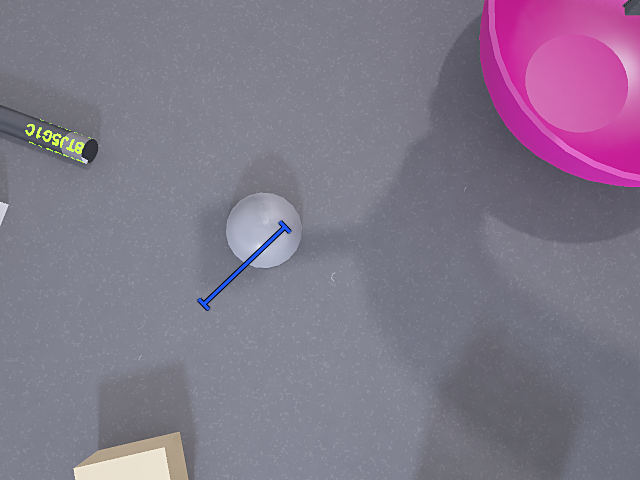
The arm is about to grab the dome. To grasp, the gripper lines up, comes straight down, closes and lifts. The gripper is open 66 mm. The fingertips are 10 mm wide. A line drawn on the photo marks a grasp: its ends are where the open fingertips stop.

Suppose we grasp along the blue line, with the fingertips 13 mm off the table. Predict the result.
A finger hits the dome on the way in.
